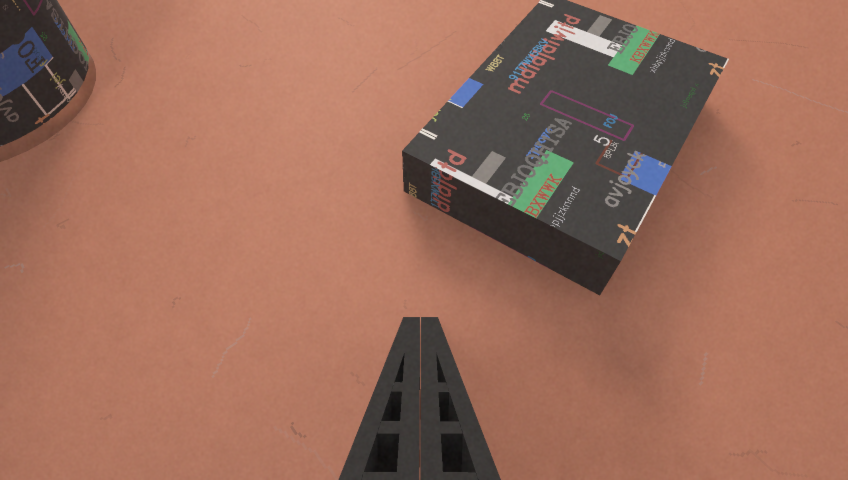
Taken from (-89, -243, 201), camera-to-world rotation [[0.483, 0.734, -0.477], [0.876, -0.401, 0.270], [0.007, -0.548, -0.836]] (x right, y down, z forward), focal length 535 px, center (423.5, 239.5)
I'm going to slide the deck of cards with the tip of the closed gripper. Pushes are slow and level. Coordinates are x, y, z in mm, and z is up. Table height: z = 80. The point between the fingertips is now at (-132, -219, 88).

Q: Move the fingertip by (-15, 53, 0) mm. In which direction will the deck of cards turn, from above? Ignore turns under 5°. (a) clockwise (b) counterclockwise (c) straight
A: b

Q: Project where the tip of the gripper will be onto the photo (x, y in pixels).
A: (568, 200)
